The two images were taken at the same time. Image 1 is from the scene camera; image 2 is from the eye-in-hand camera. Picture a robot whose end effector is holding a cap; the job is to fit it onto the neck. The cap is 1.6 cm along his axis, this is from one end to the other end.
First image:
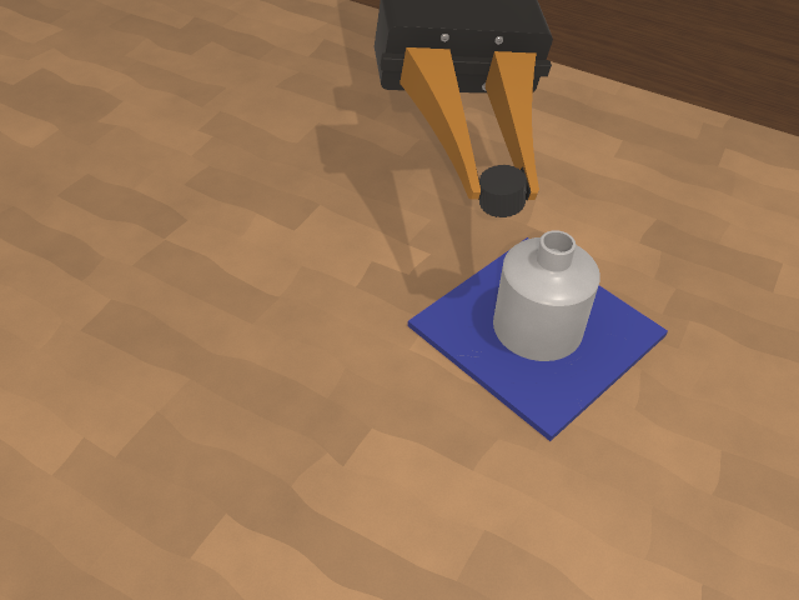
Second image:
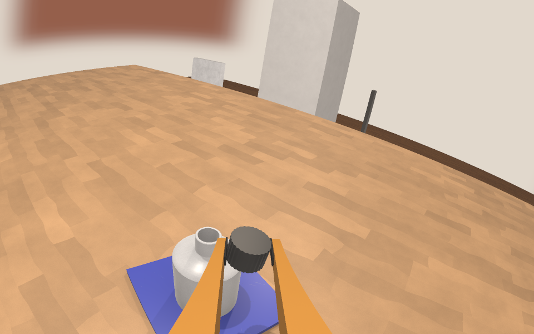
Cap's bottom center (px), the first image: (502, 202)
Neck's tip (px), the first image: (558, 242)
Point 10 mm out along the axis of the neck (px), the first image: (561, 228)
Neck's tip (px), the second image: (208, 235)
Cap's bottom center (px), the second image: (245, 258)
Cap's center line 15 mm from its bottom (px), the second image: (251, 240)
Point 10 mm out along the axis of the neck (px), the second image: (209, 224)
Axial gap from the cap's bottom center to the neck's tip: 7.6 mm
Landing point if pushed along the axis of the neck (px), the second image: (243, 266)
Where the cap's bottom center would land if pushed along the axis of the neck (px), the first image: (500, 212)
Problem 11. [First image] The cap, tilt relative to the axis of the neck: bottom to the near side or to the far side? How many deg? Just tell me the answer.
Far side, 2.9 degrees
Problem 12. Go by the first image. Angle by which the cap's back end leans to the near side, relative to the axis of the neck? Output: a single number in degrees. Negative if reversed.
2.9
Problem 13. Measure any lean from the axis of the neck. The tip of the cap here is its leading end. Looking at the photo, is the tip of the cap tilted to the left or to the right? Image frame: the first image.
To the right.
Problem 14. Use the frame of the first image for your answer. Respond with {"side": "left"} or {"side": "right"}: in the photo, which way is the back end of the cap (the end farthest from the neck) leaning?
{"side": "left"}
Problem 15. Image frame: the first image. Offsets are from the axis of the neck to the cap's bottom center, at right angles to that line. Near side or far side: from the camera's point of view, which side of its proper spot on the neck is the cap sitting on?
Far side
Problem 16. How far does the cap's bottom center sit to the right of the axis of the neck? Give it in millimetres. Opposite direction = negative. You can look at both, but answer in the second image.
25.6
